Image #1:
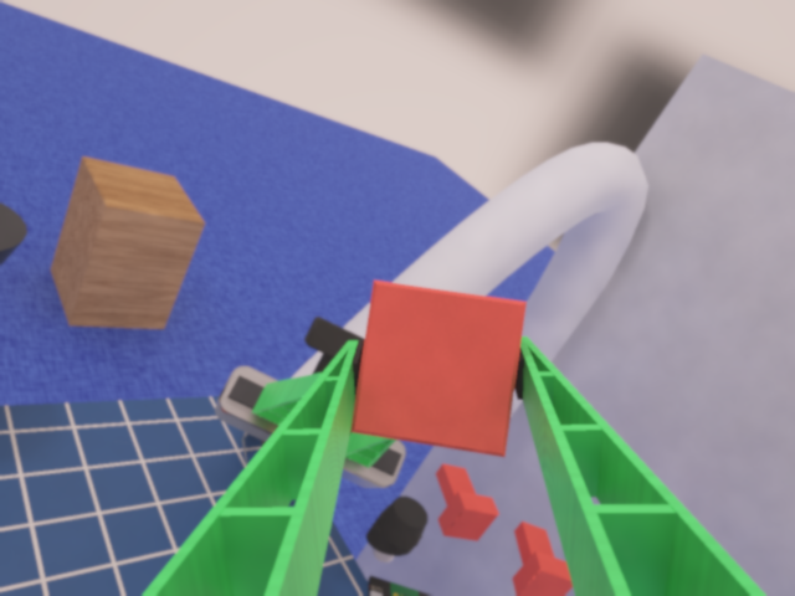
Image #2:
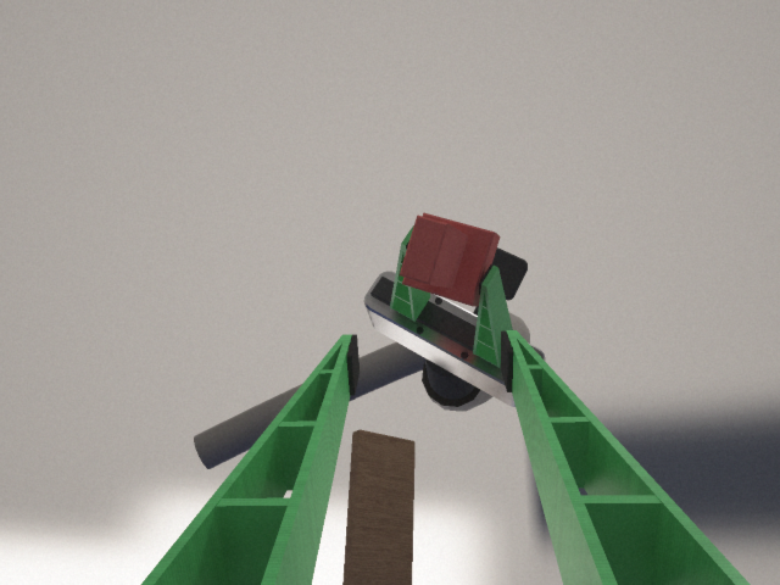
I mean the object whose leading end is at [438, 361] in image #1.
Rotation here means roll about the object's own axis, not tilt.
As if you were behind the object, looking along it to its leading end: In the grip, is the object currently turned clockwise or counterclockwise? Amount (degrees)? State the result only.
clockwise, 10°

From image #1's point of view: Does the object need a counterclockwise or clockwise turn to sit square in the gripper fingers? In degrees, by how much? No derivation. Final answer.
counterclockwise, 10°
